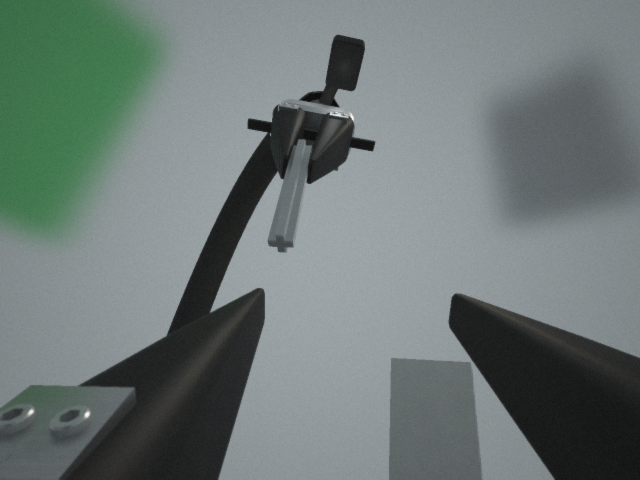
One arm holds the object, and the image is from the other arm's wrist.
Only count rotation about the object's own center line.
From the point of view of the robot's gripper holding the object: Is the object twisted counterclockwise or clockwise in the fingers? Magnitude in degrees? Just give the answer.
clockwise, 10.7°
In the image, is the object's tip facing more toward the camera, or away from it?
toward
